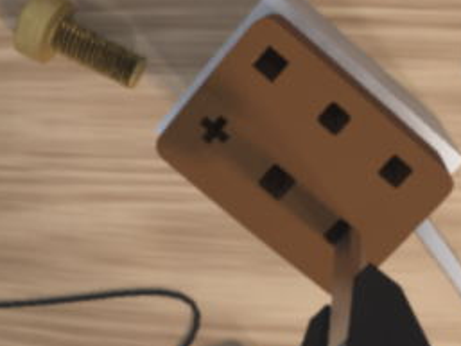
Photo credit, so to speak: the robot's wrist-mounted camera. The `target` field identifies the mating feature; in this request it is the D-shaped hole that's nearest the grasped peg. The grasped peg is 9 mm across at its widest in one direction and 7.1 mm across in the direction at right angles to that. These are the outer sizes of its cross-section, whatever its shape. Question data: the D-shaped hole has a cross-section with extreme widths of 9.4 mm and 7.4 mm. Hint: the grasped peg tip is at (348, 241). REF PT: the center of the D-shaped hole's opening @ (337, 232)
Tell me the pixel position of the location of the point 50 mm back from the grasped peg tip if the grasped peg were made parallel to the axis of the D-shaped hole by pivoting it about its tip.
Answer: (349, 320)
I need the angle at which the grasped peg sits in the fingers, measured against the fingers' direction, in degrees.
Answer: 9.8 degrees
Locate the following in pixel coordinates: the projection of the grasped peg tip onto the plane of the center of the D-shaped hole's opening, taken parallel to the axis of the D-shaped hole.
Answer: (348, 241)
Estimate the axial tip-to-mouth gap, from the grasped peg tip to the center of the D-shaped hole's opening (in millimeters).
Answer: 0.6 mm
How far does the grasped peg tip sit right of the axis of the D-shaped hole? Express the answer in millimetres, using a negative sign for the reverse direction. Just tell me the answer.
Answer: +3.5
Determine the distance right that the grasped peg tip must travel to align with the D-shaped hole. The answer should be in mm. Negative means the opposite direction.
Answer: -3.5
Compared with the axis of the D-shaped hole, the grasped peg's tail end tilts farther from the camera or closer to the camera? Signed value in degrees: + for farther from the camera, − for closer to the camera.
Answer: -6.3
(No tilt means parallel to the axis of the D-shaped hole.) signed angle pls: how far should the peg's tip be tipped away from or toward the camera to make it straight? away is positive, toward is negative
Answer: -6.3°
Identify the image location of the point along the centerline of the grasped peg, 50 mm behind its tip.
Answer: (349, 300)
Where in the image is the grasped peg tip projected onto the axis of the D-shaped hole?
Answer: (337, 233)
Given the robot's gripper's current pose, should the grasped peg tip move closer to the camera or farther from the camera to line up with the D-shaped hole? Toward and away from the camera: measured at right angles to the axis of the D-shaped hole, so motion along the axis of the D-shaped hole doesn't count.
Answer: closer
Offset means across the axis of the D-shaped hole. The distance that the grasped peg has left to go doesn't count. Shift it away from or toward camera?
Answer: Toward
